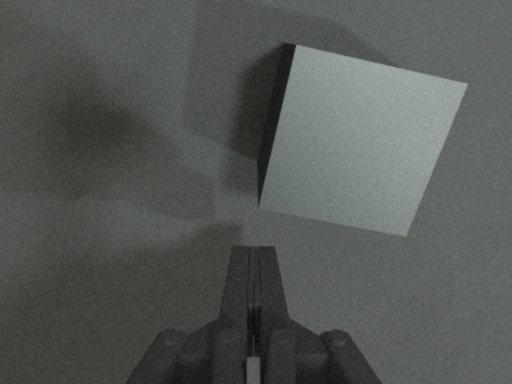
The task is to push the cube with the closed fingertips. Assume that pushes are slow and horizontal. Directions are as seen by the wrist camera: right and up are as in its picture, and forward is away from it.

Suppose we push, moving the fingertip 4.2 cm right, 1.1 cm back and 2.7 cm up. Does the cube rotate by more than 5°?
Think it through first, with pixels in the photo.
The push goes from (253, 269) to (366, 202).
In the photo, it goes mostly right.
The center of mass is at (339, 131). Projected to the push's height, it's at (349, 142).
The push's line passes below the center of mass.
Pushing right, below the center of mass, turns it counterclockwise.
Answer: Yes.
